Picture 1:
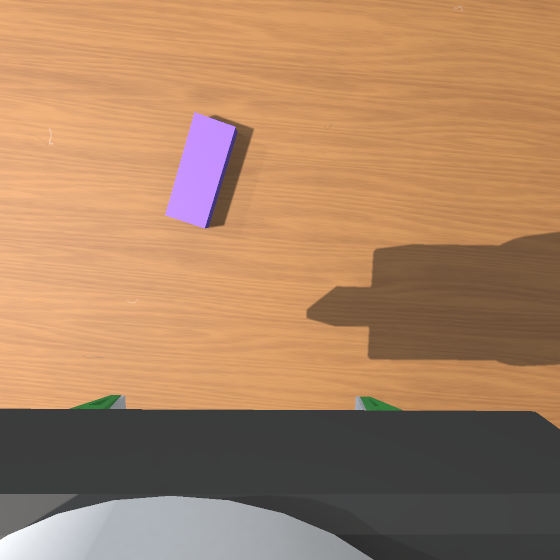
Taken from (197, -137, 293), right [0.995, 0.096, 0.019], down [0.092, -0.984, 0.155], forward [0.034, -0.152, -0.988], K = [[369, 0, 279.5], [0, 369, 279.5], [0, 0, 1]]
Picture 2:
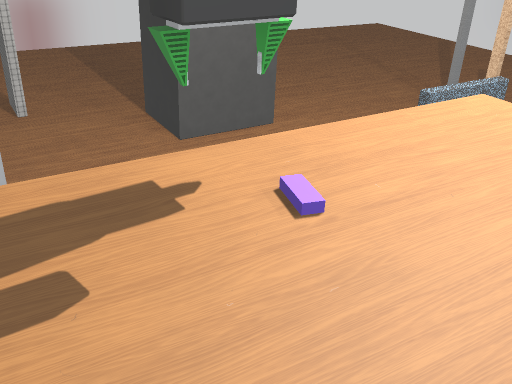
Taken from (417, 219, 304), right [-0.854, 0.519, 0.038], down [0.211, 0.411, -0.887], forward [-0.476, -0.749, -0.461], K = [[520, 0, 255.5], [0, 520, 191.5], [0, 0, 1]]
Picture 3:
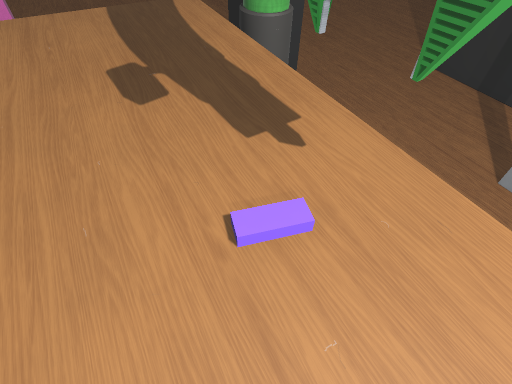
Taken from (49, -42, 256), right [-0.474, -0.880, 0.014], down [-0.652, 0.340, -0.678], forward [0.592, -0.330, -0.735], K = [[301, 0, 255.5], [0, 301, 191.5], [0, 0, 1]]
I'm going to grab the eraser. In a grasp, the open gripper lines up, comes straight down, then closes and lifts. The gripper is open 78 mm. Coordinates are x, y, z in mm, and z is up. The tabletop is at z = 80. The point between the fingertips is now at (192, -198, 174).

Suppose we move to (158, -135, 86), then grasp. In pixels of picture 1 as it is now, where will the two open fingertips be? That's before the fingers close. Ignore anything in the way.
(130, 211) and (273, 213)

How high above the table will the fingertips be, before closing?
6 mm

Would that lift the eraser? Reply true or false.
true

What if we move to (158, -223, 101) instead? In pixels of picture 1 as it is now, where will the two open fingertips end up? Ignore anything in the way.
(115, 373) and (258, 374)

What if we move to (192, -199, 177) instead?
(123, 405) and (356, 406)

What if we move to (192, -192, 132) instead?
(163, 342) and (336, 343)

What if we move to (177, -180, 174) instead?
(84, 346) and (320, 348)

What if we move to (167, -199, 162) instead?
(71, 383) and (282, 384)

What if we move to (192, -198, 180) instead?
(119, 409) and (358, 410)

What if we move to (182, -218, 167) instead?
(105, 440) and (317, 441)

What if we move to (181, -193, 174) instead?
(94, 384) and (325, 385)
